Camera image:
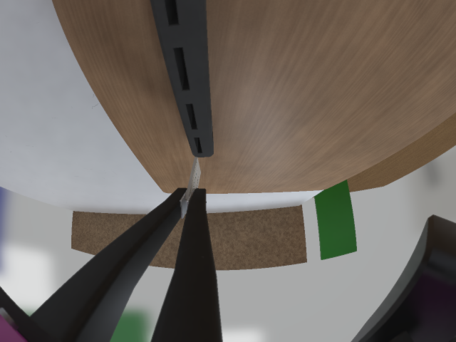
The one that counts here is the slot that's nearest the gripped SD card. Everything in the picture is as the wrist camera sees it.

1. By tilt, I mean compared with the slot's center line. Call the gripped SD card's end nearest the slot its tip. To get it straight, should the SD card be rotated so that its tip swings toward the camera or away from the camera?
Toward the camera

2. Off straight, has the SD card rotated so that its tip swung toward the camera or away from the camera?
Away from the camera

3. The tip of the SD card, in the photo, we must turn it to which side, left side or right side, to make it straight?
left

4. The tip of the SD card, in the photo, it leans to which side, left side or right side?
right
